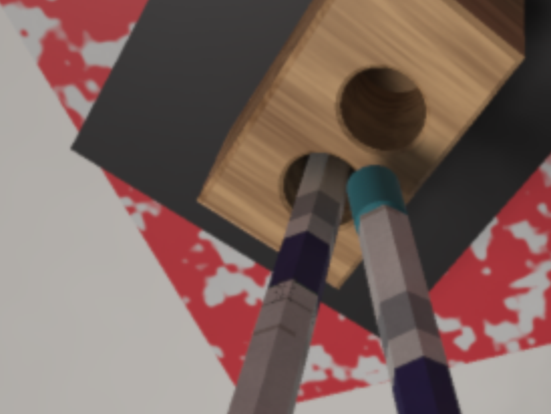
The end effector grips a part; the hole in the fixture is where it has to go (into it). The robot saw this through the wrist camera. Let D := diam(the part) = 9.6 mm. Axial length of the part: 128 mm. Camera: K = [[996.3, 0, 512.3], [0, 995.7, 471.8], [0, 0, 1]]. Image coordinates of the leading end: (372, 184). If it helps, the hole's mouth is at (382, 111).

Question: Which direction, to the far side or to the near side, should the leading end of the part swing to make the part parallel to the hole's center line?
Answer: far side

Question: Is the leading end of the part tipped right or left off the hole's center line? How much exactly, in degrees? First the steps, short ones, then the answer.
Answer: Leading end at (372, 184)
50 mm back along its center line: (419, 377)
If it were straight, that would be at (337, 347)
The difference has a component of 87.6 px right
At about 6.74 px/mm, that's 87.6 / 6.74 = 13.0 mm
Its back end leans asin(13.0 / 50) = 15° that way, so its leading end points left
Answer: 15° left

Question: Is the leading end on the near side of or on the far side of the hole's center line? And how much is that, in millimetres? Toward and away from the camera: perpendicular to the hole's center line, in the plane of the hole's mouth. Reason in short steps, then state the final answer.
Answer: Leading end at (372, 184), hole at (382, 111)
Gap along the axis ≈ 11.4 mm
Pushed straight in, it lands at (378, 155)
Its miss has a component of 43.4 px to the far side
Scale that way ≈ 4.98 px/mm
Offset = 43.4 / 4.98 = 8.7 mm
Answer: 8.7 mm to the far side

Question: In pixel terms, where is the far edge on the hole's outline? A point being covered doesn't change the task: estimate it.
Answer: (374, 150)
